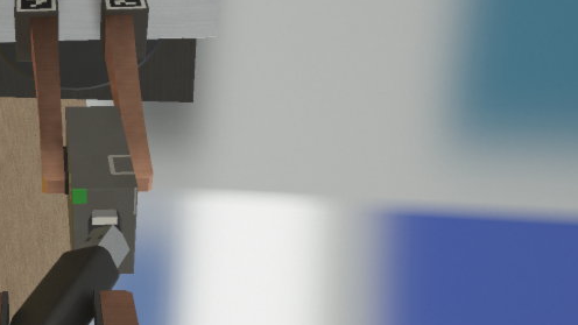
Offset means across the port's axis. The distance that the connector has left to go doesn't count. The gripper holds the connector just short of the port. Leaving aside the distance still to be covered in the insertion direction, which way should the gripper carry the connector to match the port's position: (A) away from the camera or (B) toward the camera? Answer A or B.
A
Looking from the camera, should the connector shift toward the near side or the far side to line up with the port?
Far side
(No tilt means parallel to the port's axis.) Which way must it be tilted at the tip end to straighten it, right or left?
left
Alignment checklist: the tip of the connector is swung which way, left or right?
right
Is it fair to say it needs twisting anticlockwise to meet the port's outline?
No
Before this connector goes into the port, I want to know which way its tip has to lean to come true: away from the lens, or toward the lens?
Toward the lens
